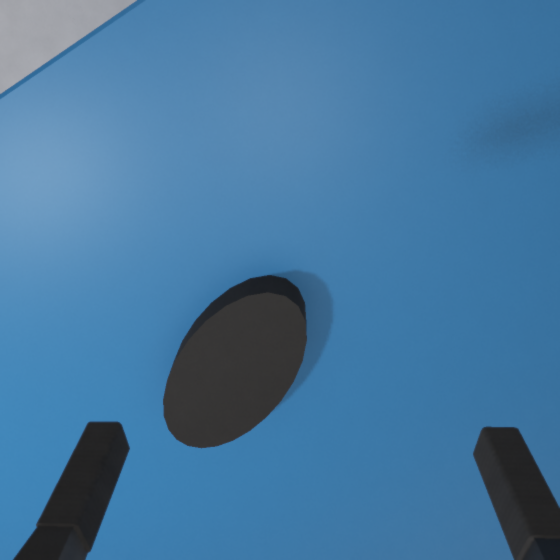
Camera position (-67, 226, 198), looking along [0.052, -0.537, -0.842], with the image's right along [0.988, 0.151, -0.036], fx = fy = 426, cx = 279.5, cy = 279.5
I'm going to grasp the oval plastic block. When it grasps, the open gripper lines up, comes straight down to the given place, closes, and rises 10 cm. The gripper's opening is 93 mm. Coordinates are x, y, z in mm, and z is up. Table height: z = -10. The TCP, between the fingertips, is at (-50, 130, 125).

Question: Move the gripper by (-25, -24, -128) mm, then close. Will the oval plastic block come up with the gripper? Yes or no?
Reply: No

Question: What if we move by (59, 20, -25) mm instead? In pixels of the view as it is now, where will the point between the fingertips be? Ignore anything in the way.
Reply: (507, 349)

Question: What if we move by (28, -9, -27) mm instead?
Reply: (375, 398)

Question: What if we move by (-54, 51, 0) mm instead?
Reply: (72, 236)
